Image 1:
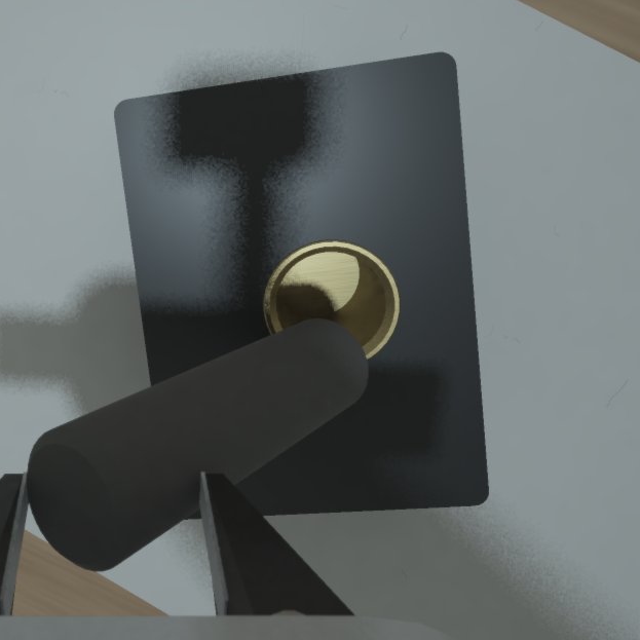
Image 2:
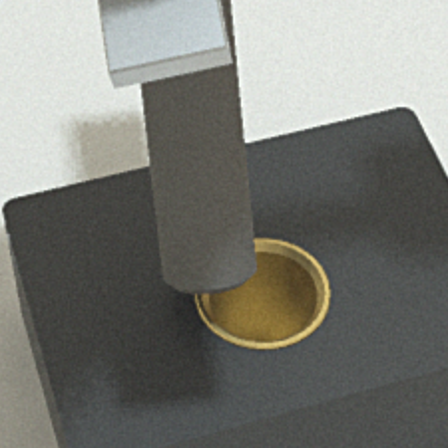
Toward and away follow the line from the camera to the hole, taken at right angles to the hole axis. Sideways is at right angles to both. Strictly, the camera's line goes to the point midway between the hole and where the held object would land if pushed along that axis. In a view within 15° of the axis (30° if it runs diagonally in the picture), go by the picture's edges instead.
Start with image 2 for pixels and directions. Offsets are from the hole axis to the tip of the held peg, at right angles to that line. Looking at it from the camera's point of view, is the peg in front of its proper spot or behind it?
front
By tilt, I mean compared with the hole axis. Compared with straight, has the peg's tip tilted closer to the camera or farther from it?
Closer to the camera.
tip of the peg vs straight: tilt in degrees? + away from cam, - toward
-31°
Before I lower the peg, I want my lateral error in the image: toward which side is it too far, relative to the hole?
The left.
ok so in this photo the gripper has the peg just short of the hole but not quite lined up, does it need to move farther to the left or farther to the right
farther to the right
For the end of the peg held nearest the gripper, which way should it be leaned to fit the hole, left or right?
right
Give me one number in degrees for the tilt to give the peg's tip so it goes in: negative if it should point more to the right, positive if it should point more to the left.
+5°
